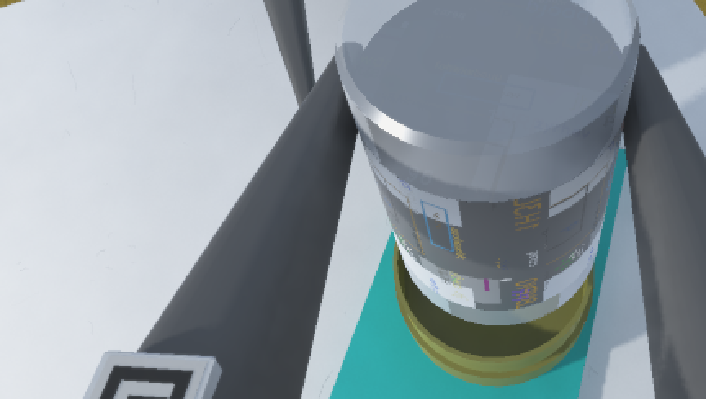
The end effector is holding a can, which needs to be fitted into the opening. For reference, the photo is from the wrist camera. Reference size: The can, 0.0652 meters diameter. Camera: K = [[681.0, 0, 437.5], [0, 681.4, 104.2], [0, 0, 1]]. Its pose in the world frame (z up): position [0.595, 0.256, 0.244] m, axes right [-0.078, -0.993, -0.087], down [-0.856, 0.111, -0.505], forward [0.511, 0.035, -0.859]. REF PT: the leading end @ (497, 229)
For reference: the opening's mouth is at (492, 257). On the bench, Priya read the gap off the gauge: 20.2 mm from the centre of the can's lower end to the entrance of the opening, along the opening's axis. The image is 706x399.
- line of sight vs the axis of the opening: 18°
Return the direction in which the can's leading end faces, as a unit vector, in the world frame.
[-0.10, -0.01, -1.00]
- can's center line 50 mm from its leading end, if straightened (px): (495, 164)
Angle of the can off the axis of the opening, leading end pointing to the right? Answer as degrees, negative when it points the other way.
+1
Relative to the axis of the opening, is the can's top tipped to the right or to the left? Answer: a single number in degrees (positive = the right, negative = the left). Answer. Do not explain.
-1
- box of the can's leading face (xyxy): [406, 152, 591, 320]
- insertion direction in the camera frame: [0.09, 0.50, 0.86]
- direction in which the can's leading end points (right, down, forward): [0.10, 0.59, 0.80]
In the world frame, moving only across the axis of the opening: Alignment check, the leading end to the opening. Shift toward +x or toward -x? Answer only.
-x
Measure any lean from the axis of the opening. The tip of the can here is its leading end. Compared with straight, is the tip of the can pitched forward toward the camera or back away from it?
The tip is pitched forward toward the camera.
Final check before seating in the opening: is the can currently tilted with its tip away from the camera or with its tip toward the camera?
It is tilted with its tip 6° toward the camera.
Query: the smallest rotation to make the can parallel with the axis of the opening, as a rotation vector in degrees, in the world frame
[0, -6, 0]
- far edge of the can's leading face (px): (493, 151)
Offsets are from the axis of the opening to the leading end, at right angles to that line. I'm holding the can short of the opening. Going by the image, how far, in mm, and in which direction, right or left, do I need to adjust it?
2 mm, left
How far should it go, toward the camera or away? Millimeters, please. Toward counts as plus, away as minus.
+3 mm
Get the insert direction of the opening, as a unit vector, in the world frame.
[0.00, 0.00, -1.00]
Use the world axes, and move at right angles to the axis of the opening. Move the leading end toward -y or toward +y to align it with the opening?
+y
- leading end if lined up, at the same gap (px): (491, 238)
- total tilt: 6°
